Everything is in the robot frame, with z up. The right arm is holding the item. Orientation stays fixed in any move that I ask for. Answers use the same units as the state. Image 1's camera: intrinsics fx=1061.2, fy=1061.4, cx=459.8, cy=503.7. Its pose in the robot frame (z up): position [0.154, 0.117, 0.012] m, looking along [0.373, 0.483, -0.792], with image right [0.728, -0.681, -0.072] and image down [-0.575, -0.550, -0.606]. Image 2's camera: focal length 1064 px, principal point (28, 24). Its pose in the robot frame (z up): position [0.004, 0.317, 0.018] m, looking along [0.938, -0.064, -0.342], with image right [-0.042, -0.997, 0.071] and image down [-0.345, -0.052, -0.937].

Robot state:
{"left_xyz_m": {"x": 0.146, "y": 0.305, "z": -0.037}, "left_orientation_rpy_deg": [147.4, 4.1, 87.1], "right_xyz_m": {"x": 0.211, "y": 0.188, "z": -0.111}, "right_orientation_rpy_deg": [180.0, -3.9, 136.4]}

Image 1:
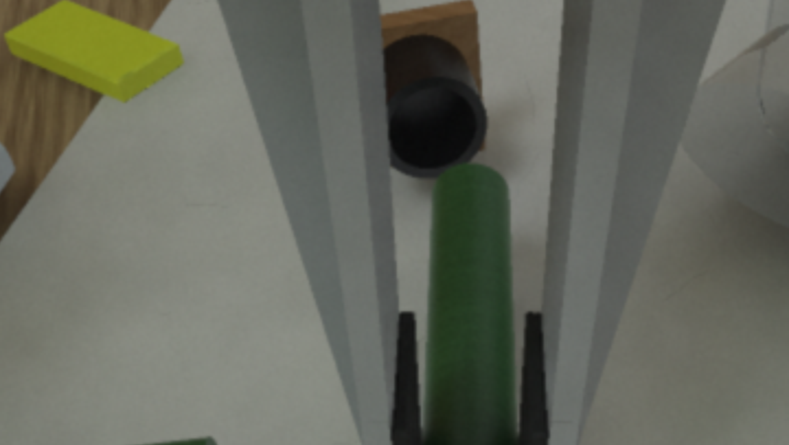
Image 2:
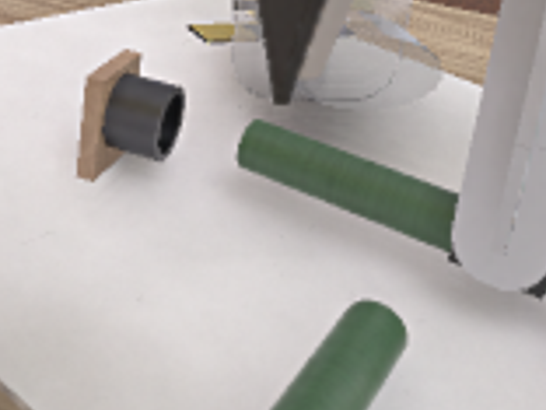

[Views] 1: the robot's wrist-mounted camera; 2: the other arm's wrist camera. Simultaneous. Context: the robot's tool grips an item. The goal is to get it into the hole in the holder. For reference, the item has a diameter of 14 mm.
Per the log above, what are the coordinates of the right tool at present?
{"x": 0.211, "y": 0.188, "z": -0.111}
